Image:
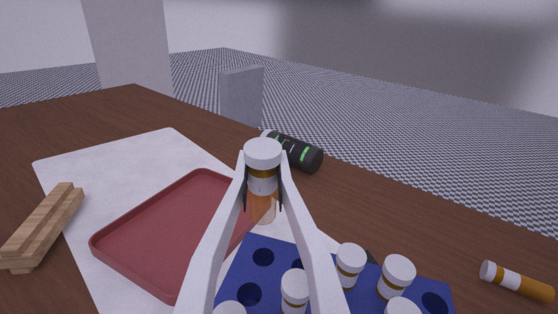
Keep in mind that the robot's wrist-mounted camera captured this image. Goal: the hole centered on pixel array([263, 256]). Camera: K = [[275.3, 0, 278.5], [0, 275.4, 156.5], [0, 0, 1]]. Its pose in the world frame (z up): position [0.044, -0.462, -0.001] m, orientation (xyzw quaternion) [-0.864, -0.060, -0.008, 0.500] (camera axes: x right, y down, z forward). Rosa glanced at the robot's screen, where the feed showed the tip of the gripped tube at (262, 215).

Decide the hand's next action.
Tilt the gripped tube's back end 3 degrees further from the camera, pivoting on its tip. Move the gripped tube 1.8 mm to the right and 15.1 mm further from the camera. Then push it straight in.

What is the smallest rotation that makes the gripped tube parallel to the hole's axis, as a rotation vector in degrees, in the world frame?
[-4, 1, 0]

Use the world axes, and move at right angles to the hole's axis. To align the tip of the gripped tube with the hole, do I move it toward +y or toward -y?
+y

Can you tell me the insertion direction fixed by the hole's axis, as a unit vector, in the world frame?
[0.01, 0.07, -1.00]

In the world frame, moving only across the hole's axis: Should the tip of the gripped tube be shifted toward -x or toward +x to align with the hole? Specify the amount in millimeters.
0.0 mm

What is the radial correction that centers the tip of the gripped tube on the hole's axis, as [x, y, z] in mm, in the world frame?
[0.0, 15.2, 1.1]
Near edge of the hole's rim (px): (263, 266)
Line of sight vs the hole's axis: 36 degrees
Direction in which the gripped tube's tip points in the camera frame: [-0.04, 0.79, 0.61]
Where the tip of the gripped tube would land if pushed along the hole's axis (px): (261, 271)
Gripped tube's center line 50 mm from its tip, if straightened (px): (264, 160)
